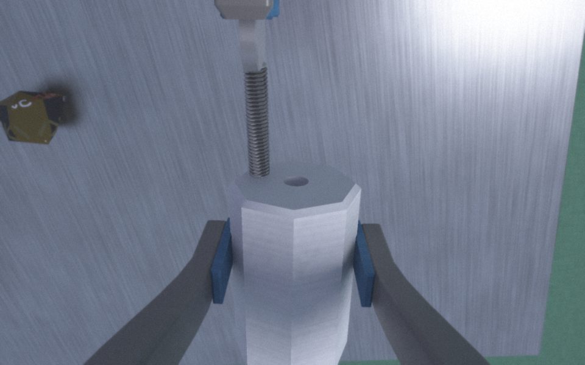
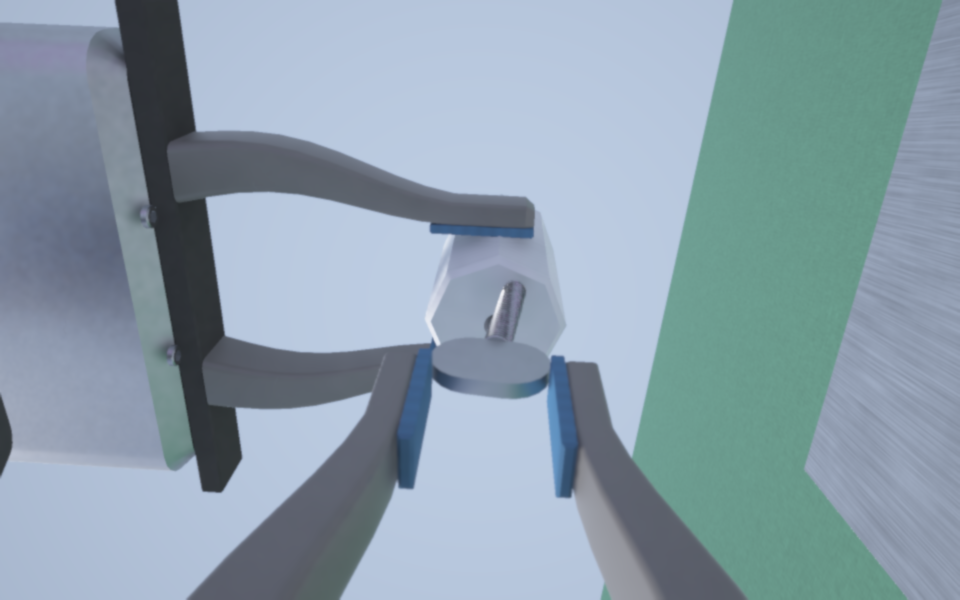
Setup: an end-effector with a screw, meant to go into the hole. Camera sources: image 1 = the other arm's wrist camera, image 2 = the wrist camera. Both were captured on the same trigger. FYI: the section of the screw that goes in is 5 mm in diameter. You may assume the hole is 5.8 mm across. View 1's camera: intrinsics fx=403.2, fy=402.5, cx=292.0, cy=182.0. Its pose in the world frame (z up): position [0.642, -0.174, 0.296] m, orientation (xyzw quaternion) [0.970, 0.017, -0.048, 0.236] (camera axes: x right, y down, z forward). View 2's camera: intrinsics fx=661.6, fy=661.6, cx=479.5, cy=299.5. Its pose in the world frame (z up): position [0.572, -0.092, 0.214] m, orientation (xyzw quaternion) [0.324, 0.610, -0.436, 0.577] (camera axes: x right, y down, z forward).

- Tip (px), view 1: x=259, y=173
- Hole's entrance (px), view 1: x=295, y=181
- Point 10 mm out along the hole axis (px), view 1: x=296, y=138
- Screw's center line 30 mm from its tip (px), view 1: x=254, y=38
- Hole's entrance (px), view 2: x=497, y=326
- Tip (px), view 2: x=514, y=290
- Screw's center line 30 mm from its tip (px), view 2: x=491, y=362
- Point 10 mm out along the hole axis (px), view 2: x=496, y=349
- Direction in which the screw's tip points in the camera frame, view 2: [0.17, -0.40, 0.90]
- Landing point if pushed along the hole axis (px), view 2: x=514, y=290
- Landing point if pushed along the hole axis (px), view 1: x=259, y=175

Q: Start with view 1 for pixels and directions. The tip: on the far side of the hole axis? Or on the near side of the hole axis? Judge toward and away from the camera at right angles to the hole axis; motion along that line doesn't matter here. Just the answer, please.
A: Far side

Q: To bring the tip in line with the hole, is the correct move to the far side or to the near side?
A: Near side

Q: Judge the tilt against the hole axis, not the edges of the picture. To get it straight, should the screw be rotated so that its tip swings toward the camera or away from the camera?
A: Toward the camera

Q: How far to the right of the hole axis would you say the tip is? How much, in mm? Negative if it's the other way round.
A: -8

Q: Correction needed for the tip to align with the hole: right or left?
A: Right
